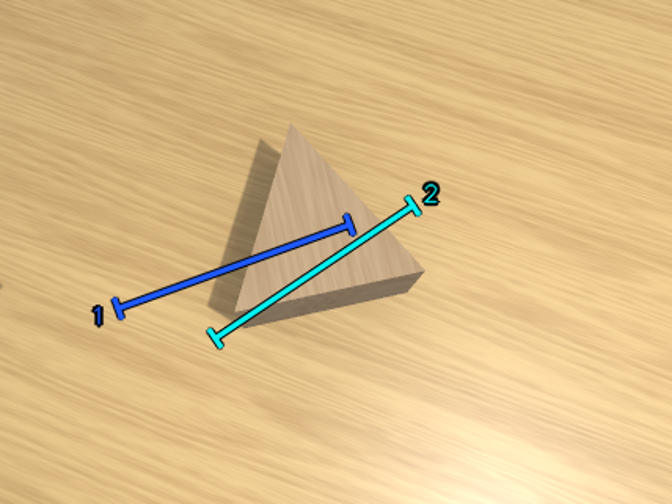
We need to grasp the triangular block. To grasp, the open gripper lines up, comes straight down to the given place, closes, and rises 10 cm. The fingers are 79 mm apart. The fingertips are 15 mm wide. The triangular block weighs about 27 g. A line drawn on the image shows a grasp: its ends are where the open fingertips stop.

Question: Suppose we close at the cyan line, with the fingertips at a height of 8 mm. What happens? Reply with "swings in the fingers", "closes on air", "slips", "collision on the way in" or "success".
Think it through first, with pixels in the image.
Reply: Open fingertips: [215, 338] and [413, 205]
Way in: clear.
The fingers overlap it by 21 mm from their tips.
Width at the pads: 50 mm
Once gripped, the pads press on it head-on.
Weight: about 27 g
Center of mass: [315, 245], 11 mm horizontally from the middle of where it's gripped
The pads can hold that.
Answer: success
